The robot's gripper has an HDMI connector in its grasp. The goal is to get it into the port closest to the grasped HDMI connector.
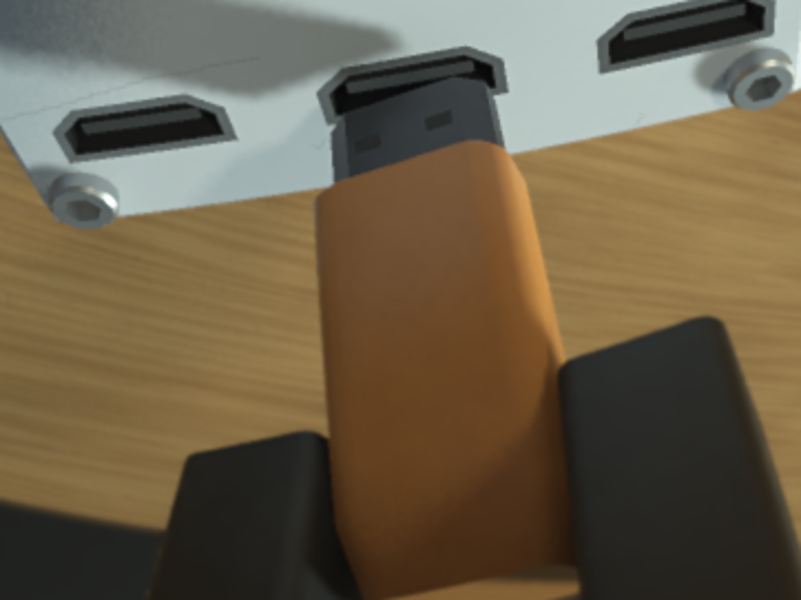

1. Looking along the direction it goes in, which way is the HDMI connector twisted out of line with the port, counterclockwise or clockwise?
It's twisted 12° counterclockwise out of line.

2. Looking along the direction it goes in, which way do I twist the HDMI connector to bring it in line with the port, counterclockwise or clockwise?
Twist it 12° clockwise.

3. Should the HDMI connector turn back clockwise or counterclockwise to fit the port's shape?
clockwise

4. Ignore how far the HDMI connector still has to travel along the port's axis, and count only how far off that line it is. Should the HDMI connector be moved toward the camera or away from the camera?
away from the camera
